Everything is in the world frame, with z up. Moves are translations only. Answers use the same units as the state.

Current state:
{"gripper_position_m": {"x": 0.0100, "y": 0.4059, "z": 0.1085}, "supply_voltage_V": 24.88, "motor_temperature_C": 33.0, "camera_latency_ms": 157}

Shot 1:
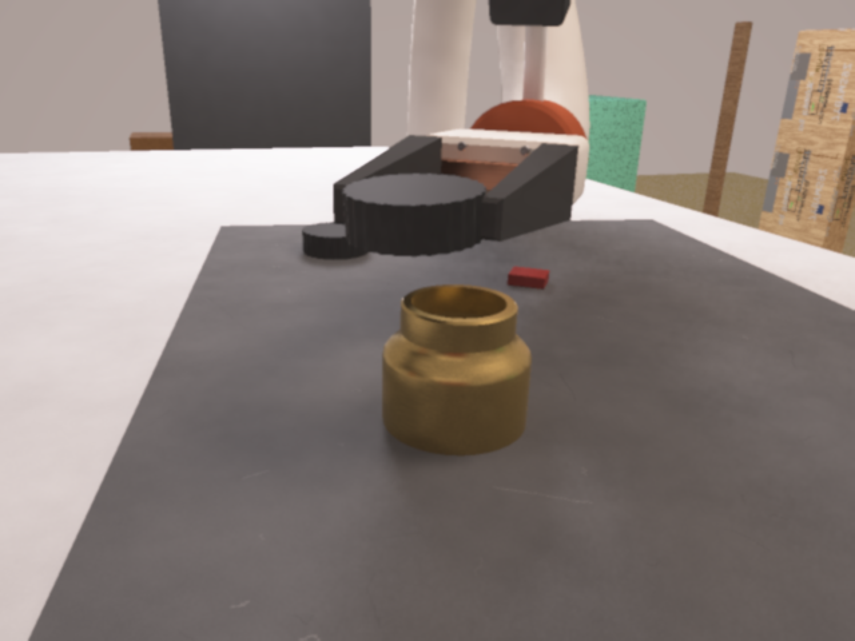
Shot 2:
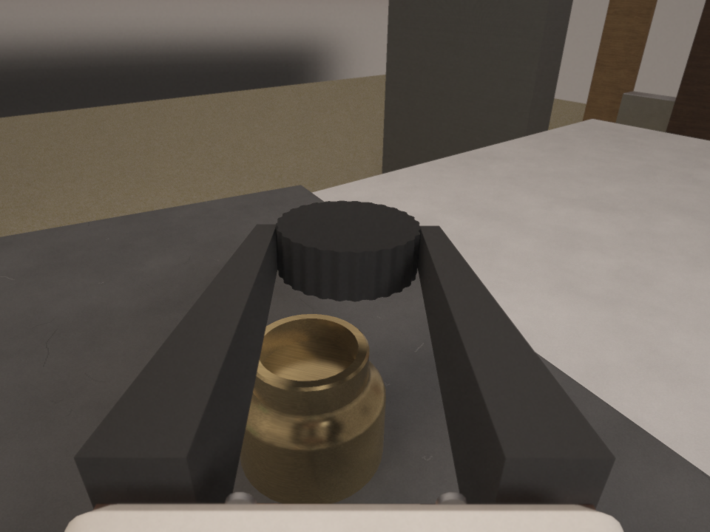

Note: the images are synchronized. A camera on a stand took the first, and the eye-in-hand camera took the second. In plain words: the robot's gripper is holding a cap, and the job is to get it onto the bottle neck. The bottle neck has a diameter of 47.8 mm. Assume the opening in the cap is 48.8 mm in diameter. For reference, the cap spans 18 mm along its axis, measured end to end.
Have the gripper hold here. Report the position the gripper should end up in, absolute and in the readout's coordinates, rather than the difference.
{"x": 0.0100, "y": 0.4059, "z": 0.1085}
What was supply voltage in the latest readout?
24.88 V
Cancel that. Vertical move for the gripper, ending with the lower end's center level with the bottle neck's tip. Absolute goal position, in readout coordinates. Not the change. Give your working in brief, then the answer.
Now at {"x": 0.0100, "y": 0.4059, "z": 0.1085}
Move by {"x": 0.0000, "y": 0.0000, "z": -0.0289}
x: 0.0100 + 0.0000 = 0.0100
y: 0.4059 + 0.0000 = 0.4059
z: 0.1085 - 0.0289 = 0.0796
Answer: {"x": 0.0100, "y": 0.4059, "z": 0.0796}
